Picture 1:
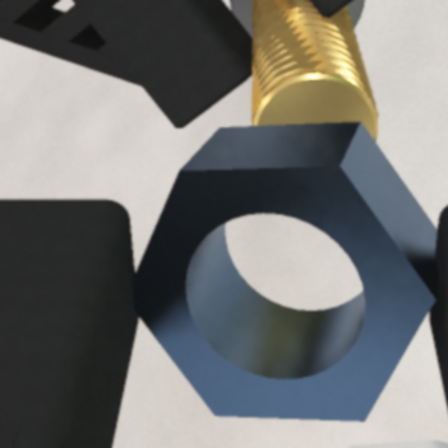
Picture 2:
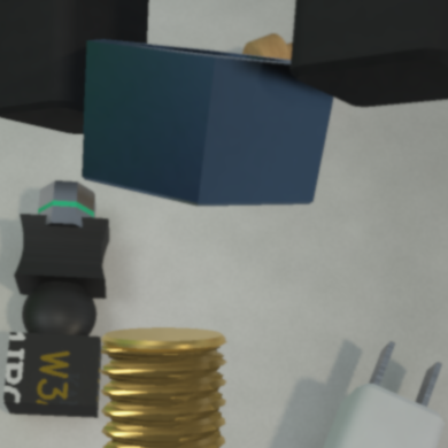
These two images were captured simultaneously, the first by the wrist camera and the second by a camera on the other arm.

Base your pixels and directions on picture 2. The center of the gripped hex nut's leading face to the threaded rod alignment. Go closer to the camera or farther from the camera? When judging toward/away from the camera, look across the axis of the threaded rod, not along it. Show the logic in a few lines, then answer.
Picture 2: leading end at (197,180), threaded rod at (163,333)
Picture 1: leading end at (302,238), threaded rod at (316,132)
Let g be the gap along the axis, d the offset away from picture 2's camera, and s the offset to the right in picture 2
s ≈ 3.0 mm
In picture 2 it looks 13.6 mm out along the axis: 0.99 g + 0.12 d = 13.6
In picture 1 it looks 8.2 mm out along the axis: 0.46 g + 0.77 d + 0.44 s = 8.2
Solving: g = 13.6 mm, d = 0.8 mm
=> Closer
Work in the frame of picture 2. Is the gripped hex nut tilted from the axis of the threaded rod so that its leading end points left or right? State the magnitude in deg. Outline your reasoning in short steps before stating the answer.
Leading end at (197,180)
10 mm back along its center line: (211,55)
If it were straight, that would be at (198,58)
The difference has a component of 12.3 px right
At about 11.85 px/mm, that's 12.3 / 11.85 = 1.0 mm
Its rear end leans asin(1.0 / 10) = 6° that way, so its leading end points left
=> 6 deg left
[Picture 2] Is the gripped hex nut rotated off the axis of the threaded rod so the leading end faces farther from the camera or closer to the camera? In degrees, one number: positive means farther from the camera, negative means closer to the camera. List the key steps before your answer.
If it were straight, the gripped hex nut would be seen about 95° from end-on
It's seen about 80° from end-on
Its rear end leans 95 - 80 = 15° closer to the camera, so its leading end points farther from the camera
=> 15
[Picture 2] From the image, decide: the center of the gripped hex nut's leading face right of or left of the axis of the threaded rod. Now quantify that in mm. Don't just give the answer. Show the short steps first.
Leading end at (197,180), threaded rod at (163,333)
Gap along the axis ≈ 13.6 mm
Pushed straight on, it lands at (195,332)
Its miss has a component of 31.9 px right
Scale that way ≈ 10.71 px/mm
Offset = 31.9 / 10.71 = 3.0 mm
=> 3.0 mm right
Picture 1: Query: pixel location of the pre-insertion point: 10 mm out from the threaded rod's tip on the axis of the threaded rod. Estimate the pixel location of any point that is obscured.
(323,187)
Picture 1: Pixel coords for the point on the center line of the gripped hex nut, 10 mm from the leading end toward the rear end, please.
(274,297)
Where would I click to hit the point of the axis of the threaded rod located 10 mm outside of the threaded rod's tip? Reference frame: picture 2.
(163,222)
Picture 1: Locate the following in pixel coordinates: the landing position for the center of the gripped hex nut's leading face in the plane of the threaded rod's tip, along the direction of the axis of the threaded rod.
(295,156)
